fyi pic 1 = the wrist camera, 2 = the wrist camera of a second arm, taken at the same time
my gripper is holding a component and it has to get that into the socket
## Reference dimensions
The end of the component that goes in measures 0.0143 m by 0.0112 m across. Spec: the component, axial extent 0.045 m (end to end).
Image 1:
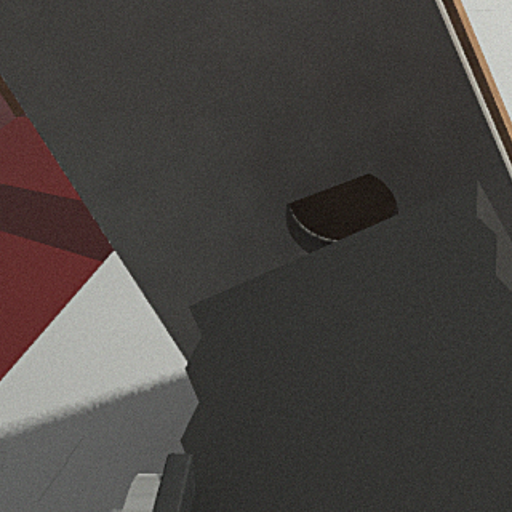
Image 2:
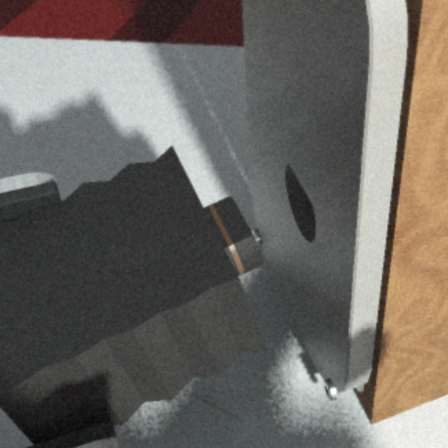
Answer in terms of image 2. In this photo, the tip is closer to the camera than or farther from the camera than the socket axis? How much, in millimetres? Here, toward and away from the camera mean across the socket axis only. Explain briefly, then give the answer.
Image 2: tip at (247, 229), socket at (300, 202)
Image 1: tip at (361, 260), socket at (342, 216)
Let g be the gap along the axis, d the offset away from image 2's camera, and s the offset downward in image 2
s ≈ 2.2 mm
In image 2 it looks 10.7 mm out along the axis: 0.96 g + 0.27 d = 10.7
In image 1 it looks 5.5 mm out along the axis: 0.56 g + 0.79 d + 0.25 s = 5.5
Solving: g = 11.7 mm, d = -2.0 mm
Answer: Closer, 2.0 mm
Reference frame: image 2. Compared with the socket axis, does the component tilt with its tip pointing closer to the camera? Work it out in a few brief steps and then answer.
If it were straight, the component would be seen about 79° from end-on
It's seen about 85° from end-on
Its rear end leans 85 - 79 = 6° farther from the camera, so its tip points closer to the camera
Answer: Yes
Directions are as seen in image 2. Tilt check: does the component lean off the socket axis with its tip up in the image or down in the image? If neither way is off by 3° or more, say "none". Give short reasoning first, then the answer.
Tip at (247, 229)
30 mm back along its center line: (90, 302)
If it were straight, that would be at (80, 276)
The difference has a component of 28.1 px down in the image
At about 5.8 px/mm, that's 28.1 / 5.8 = 4.8 mm
Its rear end leans asin(4.8 / 30) = 9° that way, so its tip points up in the image
Answer: Up
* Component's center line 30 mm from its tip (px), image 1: (396, 483)
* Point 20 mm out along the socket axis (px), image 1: (338, 311)
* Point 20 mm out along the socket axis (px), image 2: (198, 230)
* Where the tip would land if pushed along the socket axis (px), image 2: (305, 212)
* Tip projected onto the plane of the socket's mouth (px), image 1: (361, 209)
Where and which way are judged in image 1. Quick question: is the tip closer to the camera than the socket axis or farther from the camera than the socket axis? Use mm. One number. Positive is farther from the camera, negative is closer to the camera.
-1.1
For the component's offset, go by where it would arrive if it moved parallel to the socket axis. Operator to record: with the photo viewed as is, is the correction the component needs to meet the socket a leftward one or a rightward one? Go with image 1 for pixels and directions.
Leftward
